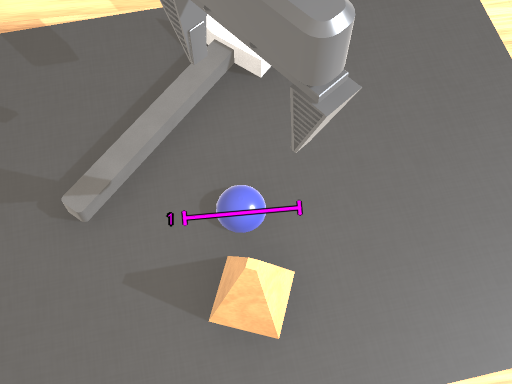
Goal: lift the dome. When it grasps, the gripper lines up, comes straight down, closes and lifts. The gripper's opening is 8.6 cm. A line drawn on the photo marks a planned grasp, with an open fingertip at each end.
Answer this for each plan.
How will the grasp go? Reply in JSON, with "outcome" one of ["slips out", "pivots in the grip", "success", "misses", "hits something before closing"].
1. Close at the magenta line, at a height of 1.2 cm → {"outcome": "slips out"}
